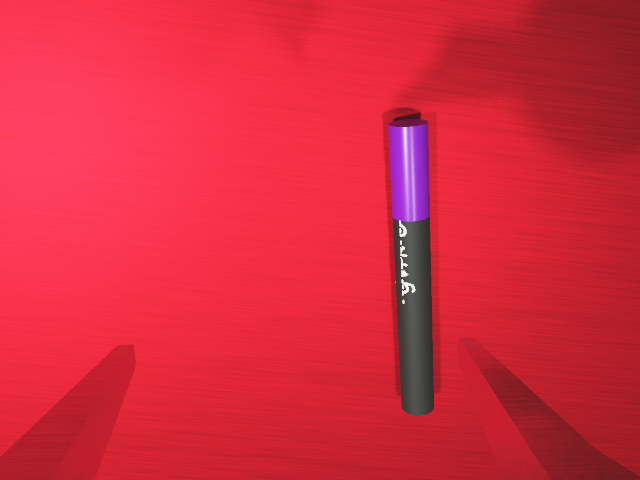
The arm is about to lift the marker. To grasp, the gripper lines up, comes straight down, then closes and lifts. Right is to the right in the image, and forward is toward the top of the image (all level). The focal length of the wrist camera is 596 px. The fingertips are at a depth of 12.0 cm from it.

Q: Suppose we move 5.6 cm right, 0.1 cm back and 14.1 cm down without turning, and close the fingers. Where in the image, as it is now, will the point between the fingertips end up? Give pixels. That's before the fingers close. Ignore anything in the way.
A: (427, 172)

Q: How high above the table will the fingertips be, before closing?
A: 0.6 cm

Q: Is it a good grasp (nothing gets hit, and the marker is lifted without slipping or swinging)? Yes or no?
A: Yes
